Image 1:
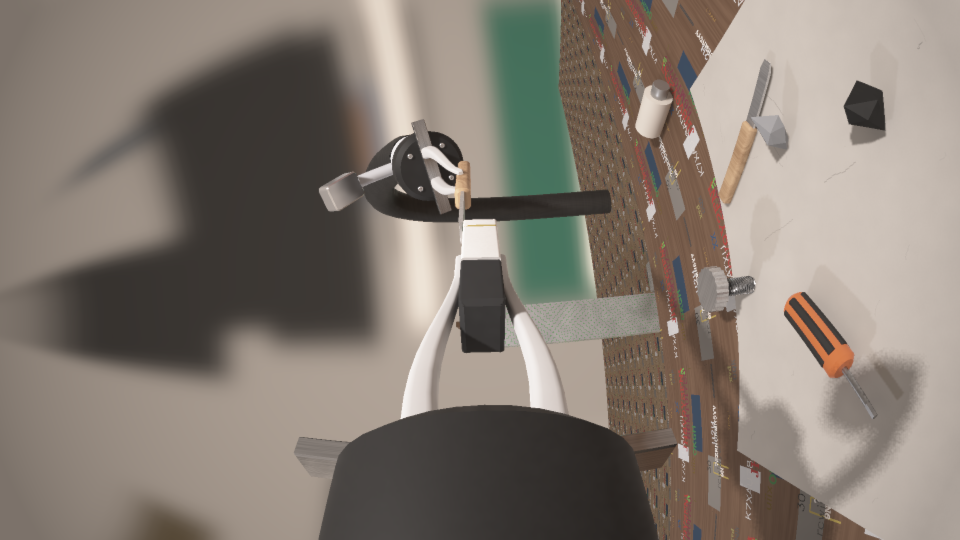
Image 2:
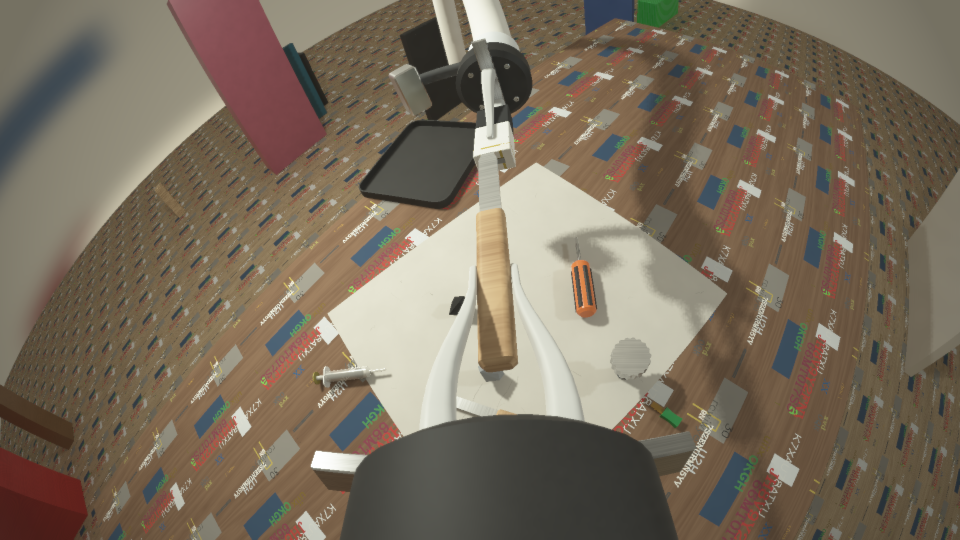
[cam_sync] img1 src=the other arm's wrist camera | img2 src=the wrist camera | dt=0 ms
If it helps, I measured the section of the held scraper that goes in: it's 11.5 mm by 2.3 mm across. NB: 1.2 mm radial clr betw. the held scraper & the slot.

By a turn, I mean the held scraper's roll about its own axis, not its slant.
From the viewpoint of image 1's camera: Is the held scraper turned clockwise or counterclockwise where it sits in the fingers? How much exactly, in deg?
Clockwise, 12°
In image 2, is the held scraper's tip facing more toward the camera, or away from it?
Away
